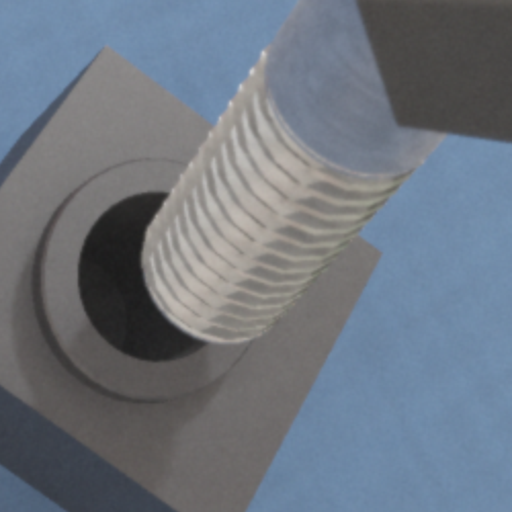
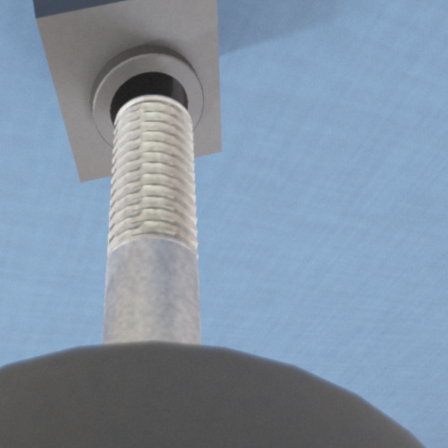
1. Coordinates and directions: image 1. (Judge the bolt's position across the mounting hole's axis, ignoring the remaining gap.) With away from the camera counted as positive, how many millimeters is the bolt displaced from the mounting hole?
3 mm
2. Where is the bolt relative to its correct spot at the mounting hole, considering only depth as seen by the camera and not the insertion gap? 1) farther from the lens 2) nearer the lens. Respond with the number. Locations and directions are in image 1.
1
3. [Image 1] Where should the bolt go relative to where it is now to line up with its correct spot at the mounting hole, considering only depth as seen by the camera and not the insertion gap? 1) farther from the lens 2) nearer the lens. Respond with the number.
2
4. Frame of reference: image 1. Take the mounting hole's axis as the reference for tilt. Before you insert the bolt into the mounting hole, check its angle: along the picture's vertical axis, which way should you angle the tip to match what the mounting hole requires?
Up
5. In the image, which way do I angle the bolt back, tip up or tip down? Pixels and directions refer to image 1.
Tip up
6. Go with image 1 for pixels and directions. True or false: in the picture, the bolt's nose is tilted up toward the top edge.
False
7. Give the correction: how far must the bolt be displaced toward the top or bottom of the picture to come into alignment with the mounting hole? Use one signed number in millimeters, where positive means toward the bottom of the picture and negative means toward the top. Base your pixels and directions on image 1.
-2 mm
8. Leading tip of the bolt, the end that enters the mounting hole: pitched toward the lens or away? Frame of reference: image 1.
Toward the lens
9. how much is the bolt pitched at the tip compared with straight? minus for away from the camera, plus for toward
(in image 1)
+6.4°
